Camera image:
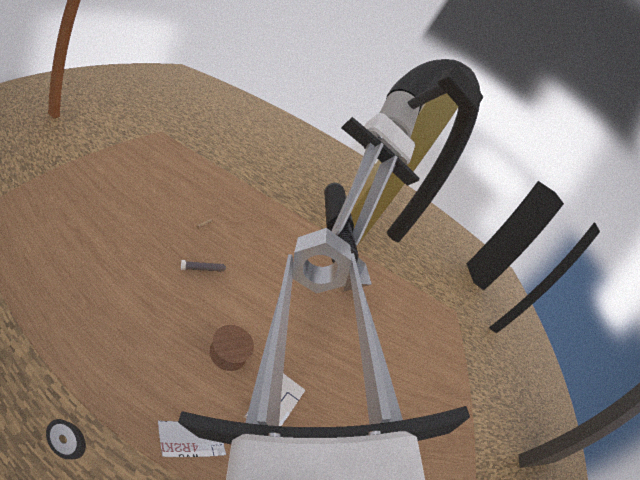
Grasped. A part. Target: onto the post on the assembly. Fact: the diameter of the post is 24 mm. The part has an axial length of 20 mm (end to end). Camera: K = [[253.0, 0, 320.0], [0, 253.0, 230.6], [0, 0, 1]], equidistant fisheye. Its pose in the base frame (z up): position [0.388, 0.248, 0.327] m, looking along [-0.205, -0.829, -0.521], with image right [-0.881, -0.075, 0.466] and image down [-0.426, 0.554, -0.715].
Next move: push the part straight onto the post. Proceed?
Not yet. Tilt the part's tail end 3° to the right, pivoting on its leading end. Move the part 18.2 mm to the right and 20.9 mm away from the viewer. Then push it straight on.
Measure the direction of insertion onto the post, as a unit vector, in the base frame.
[0.04, -0.99, -0.11]
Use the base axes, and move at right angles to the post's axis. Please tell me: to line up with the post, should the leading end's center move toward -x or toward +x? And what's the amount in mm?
-x, 26.8 mm
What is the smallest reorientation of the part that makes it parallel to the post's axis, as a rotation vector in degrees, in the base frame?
[1, 0, 3]
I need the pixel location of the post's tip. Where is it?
(345, 258)
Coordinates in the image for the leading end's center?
(321, 253)
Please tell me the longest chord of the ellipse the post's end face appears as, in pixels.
25 px
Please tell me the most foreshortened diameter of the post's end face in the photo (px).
20 px
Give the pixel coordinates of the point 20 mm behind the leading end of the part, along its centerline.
(320, 269)
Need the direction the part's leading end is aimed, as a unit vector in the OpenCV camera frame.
[0.04, -0.47, 0.88]
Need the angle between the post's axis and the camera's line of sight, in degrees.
36°
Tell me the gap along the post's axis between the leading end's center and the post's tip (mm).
19.9 mm
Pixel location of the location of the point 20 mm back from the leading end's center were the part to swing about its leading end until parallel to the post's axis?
(322, 269)
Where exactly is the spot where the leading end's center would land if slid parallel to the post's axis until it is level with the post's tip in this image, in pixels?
(321, 239)
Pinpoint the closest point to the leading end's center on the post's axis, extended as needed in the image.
(347, 272)
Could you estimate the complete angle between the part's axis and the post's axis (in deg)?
3°
